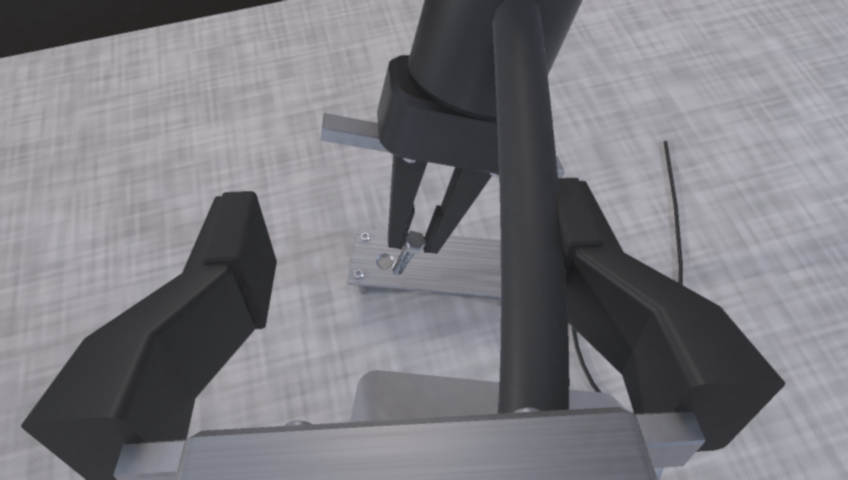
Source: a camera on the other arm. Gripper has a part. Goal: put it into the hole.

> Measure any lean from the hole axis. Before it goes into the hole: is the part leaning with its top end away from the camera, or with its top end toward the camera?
toward
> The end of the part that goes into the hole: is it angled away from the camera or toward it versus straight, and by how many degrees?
Away from the camera, 4.3°
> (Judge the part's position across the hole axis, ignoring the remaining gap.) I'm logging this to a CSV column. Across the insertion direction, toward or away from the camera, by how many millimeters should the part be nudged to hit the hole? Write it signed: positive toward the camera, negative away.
-11.2
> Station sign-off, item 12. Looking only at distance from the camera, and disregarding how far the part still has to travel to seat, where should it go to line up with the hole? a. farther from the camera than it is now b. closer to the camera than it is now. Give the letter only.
a
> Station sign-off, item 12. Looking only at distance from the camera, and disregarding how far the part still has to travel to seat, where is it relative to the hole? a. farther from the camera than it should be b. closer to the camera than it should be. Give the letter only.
b
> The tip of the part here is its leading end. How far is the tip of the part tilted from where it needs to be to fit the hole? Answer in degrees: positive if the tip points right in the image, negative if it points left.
-17.8°
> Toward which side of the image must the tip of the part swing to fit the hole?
Right
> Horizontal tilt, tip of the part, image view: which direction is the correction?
Right
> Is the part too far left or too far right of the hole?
right
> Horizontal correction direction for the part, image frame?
left
